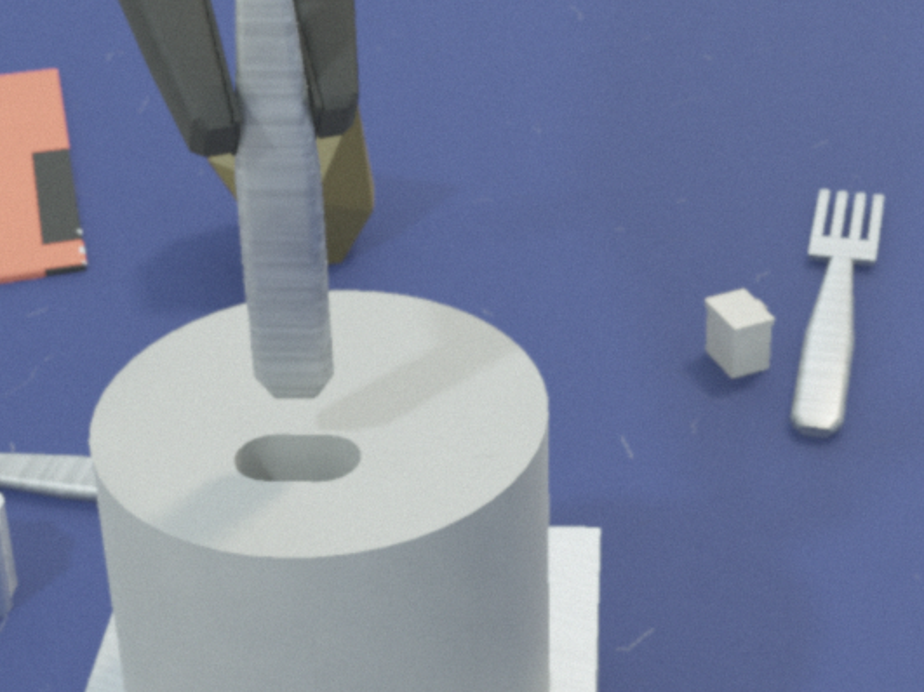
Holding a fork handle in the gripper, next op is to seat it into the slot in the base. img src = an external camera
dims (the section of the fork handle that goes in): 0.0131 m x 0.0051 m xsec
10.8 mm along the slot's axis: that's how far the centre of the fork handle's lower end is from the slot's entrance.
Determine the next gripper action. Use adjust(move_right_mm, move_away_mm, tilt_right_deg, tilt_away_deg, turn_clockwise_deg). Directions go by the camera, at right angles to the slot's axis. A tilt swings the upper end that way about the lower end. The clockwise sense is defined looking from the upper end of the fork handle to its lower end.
adjust(-0.5, -2.6, 0, 0, 0)
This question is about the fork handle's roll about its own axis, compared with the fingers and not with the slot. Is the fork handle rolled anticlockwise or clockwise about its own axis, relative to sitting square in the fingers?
clockwise
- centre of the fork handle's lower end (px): [295, 393]
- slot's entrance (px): [297, 457]
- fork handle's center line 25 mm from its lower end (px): [284, 261]
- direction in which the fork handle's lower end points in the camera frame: [0.00, 0.89, 0.46]
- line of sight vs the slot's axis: 54°
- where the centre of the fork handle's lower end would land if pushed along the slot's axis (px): [299, 447]
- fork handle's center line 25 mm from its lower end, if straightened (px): [284, 261]
